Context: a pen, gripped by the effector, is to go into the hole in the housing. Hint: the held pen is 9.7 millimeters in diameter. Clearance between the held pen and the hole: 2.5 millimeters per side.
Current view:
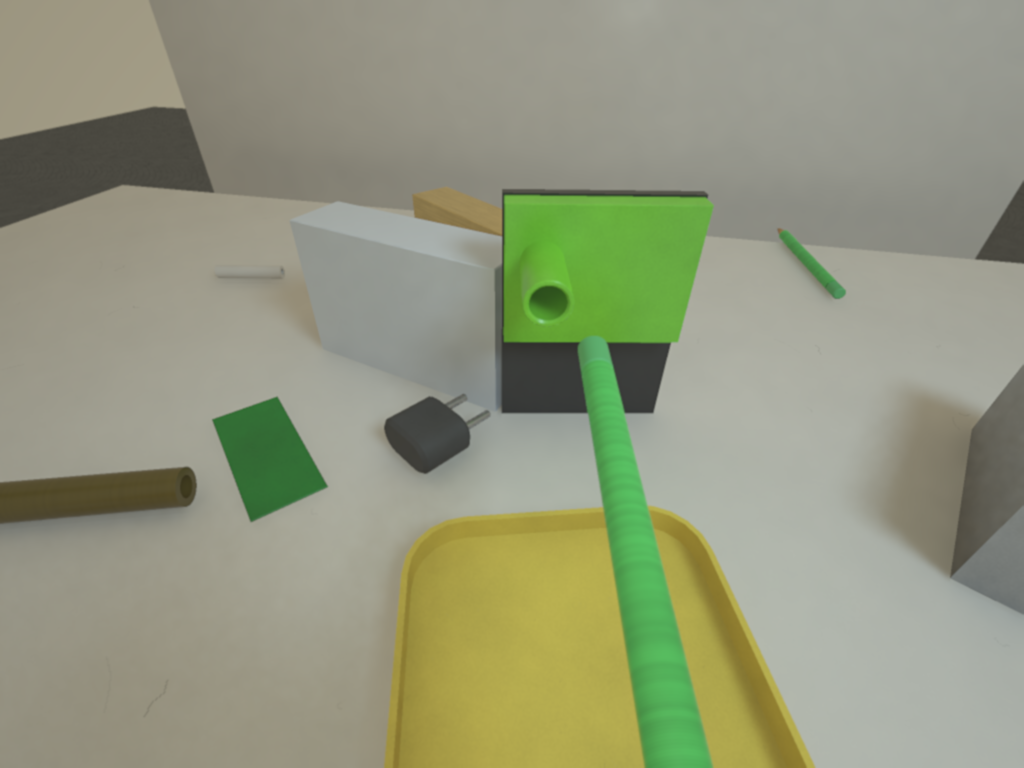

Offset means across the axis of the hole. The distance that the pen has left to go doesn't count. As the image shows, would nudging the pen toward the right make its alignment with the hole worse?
Yes
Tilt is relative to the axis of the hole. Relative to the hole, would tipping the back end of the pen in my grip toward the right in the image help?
Yes
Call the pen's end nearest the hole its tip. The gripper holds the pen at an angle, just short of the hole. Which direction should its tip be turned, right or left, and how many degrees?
Left, 2 degrees
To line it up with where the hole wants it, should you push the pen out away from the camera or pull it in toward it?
Pull in
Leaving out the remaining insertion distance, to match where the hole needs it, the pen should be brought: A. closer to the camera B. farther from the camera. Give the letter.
A
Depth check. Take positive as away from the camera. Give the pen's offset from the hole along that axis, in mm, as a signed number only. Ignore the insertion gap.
+3.1
